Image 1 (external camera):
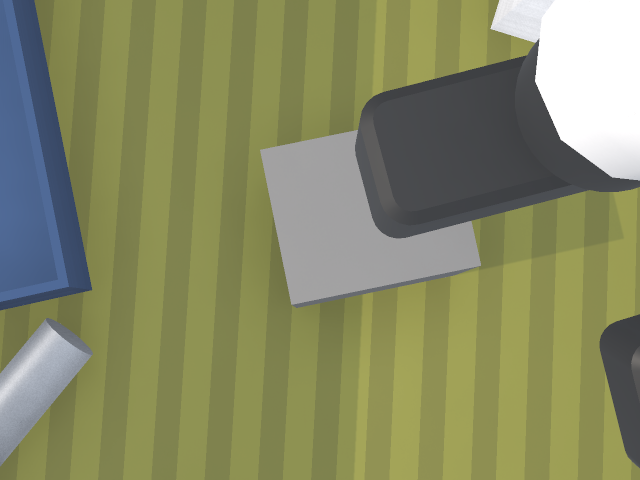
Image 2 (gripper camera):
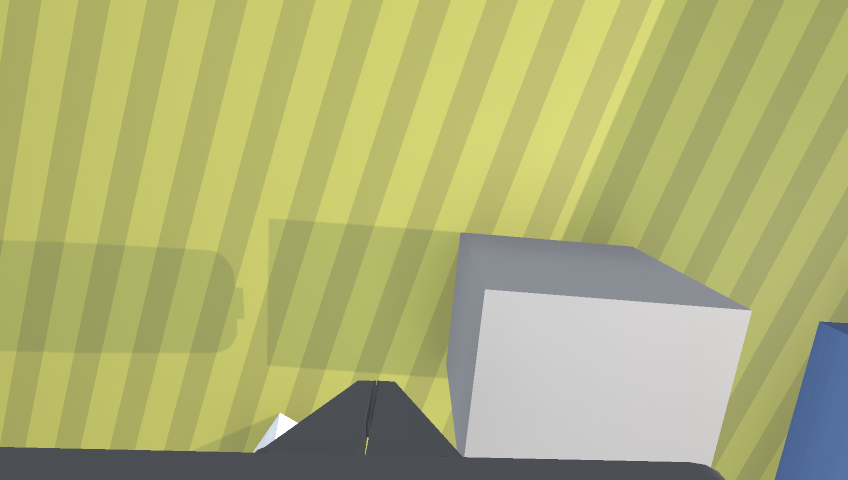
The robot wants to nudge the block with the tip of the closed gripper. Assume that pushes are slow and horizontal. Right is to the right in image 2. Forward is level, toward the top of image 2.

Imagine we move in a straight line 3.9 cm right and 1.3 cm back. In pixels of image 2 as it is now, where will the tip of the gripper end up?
(500, 423)

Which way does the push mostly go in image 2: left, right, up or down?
right

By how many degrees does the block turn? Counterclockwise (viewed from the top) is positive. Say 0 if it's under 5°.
11

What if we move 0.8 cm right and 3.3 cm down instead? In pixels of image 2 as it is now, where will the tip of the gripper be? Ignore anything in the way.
(404, 341)

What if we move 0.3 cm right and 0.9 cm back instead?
(385, 412)

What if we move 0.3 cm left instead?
(365, 387)

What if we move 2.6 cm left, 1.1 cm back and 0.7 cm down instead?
(300, 407)
